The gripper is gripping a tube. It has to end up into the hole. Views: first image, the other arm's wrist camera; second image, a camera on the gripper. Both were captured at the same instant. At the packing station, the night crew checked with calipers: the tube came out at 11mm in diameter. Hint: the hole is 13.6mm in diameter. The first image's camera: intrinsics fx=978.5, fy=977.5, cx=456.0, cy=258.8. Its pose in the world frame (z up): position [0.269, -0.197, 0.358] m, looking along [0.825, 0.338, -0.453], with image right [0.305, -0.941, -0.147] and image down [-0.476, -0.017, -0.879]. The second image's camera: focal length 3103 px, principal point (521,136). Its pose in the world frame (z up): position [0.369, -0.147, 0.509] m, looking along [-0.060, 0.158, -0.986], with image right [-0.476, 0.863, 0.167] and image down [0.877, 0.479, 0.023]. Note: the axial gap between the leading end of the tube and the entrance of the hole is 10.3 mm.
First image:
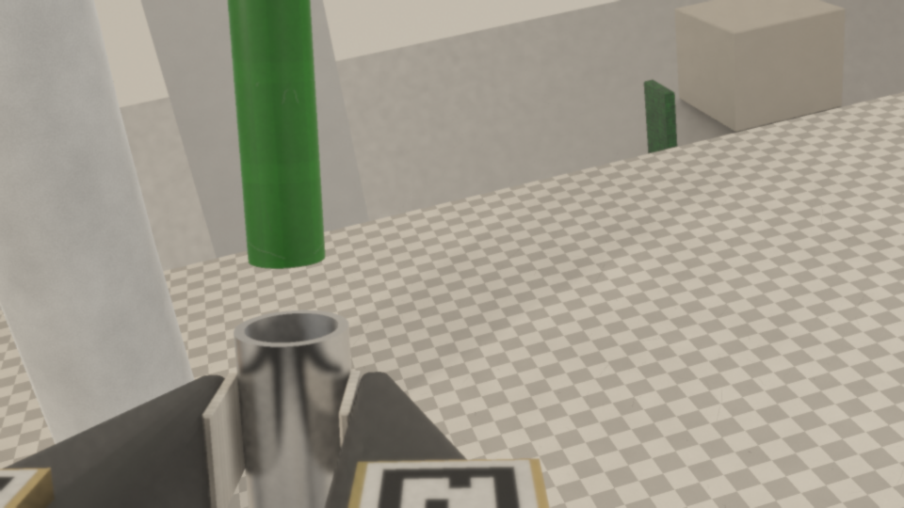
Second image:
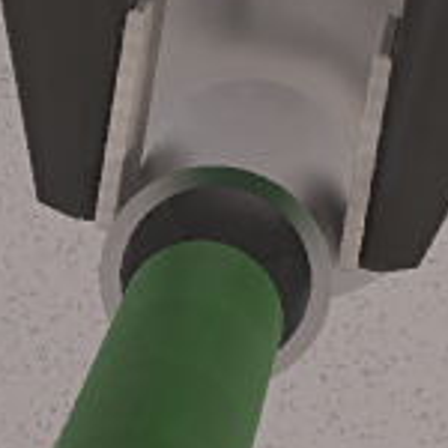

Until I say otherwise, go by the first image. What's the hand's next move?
It's lined up and straight, so guide it straight in.
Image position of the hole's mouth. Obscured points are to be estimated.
(291,327)
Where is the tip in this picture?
(287,258)
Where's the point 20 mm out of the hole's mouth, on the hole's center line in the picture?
(282,192)
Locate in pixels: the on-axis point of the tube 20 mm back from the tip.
(277,118)
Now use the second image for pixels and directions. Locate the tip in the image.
(201,319)
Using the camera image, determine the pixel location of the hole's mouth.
(215,279)
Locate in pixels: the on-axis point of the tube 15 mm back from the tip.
(179,384)
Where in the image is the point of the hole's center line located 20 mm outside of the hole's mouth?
(187,359)
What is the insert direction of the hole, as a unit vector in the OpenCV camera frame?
[0.00, -0.22, 0.98]
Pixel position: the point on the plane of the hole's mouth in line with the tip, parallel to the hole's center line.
(215,279)
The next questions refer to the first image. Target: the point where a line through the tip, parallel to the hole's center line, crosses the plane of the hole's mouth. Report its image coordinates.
(291,327)
